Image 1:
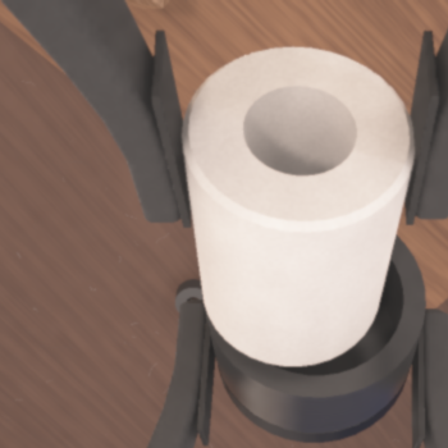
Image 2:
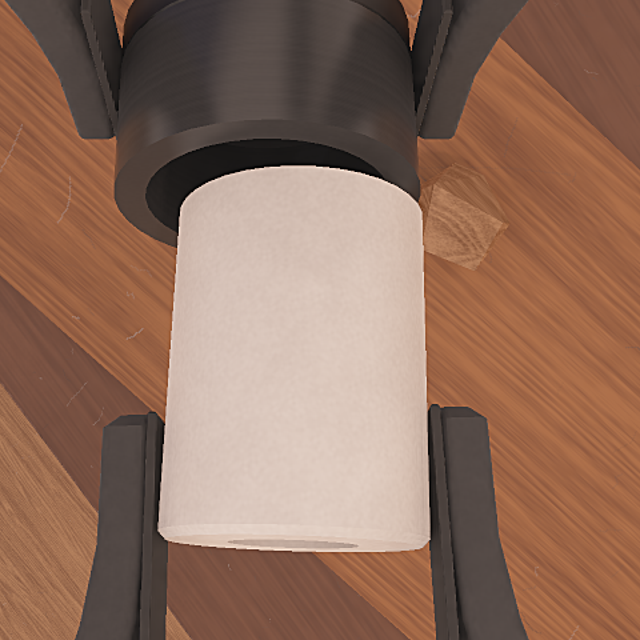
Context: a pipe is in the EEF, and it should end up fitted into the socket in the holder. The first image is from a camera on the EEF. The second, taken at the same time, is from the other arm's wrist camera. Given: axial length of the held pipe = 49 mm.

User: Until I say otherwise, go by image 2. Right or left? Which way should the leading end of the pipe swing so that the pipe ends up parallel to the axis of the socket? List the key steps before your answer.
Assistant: Leading end at x=300, y=222
30 mm back along its center line: x=296, y=409
If it were straight, that would be at x=304, y=408
The difference has a component of 7.8 px left
At about 6.81 px/mm, that's 7.8 / 6.81 = 1.1 mm
Its rear end leans asin(1.1 / 30) = 2° that way, so its leading end points right
Answer: Left

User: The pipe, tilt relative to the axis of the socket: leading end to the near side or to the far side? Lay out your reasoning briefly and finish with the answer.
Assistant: If it were straight, the pipe would be seen about 64° from end-on
It's seen about 66° from end-on
Its rear end leans 66 - 64 = 2° to the far side, so its leading end points to the near side
Answer: Near side
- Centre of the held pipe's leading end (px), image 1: x=292, y=286
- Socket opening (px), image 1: x=316, y=294
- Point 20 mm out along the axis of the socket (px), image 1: x=317, y=245
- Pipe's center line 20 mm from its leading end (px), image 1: x=294, y=233
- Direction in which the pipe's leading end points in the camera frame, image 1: [-0.08, 0.41, 0.91]
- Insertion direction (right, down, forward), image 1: [-0.05, 0.39, 0.92]
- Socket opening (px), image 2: x=267, y=201
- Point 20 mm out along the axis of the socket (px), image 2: x=267, y=320
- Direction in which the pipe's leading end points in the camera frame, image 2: [0.03, -0.95, 0.32]
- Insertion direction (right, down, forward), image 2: [0.00, -0.94, 0.34]
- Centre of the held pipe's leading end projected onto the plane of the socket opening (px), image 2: x=299, y=201
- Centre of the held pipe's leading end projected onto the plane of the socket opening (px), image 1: x=292, y=294

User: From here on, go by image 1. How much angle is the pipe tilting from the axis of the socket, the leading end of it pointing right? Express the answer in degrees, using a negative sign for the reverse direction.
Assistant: -2
